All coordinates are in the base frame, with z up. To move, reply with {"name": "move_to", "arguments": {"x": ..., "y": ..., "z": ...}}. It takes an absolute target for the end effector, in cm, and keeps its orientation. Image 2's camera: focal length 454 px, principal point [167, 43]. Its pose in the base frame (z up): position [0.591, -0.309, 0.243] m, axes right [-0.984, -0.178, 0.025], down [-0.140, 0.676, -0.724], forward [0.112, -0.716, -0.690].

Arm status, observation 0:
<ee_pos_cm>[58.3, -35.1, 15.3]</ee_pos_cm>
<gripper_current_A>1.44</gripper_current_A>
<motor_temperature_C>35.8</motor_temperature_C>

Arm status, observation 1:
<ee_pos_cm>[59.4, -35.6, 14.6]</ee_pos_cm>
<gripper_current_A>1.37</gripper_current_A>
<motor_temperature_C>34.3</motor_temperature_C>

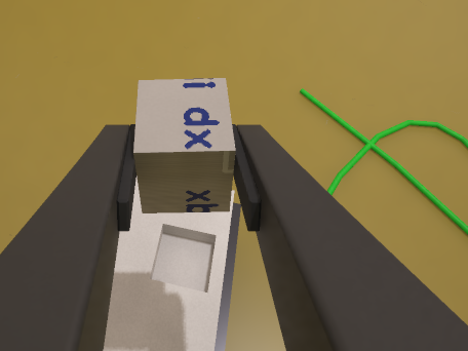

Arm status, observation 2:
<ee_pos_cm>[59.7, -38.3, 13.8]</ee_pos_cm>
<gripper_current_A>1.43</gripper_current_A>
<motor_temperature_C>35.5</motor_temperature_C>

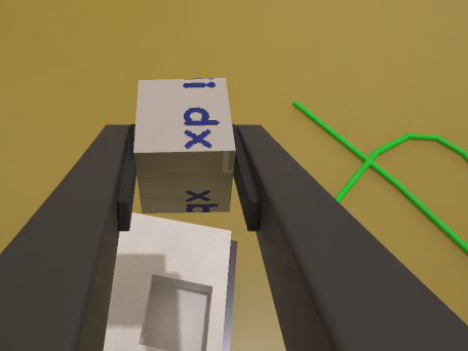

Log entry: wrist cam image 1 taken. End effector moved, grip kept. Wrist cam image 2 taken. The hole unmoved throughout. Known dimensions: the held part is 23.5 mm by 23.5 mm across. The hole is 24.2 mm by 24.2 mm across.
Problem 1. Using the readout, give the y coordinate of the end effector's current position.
-38.3 cm

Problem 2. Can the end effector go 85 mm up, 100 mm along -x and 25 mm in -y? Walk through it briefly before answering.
Now at [59.7, -38.3, 13.8]
Move by [-10.0, -2.5, 8.5]
x: 59.7 - 10.0 = 49.7
y: -38.3 - 2.5 = -40.8
z: 13.8 + 8.5 = 22.3
Final answer: {"name": "move_to", "arguments": {"x": 49.7, "y": -40.8, "z": 22.3}}

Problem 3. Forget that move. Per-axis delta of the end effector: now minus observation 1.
[0.3, -2.7, -0.8]
